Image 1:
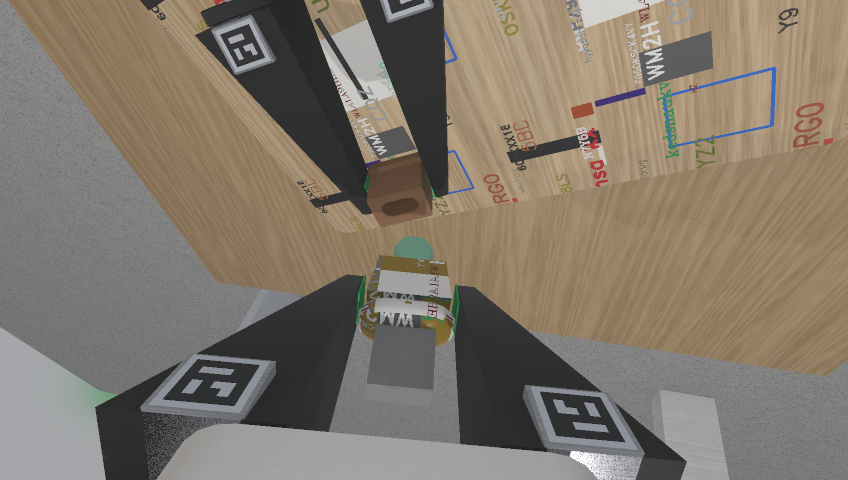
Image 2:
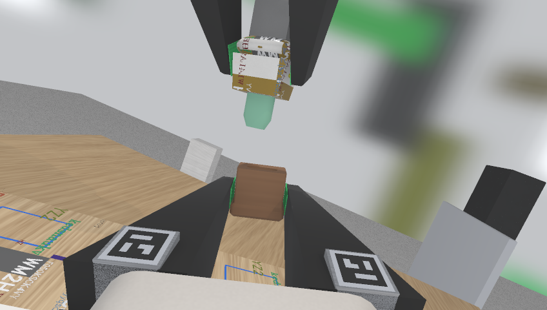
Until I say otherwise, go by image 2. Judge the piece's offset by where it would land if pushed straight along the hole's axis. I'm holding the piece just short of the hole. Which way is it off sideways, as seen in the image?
Left.

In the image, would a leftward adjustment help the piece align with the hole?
No

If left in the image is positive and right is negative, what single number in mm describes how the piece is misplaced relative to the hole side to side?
+6.8 mm

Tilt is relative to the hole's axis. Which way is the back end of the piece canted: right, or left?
It's canted right.

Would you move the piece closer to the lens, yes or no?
Yes
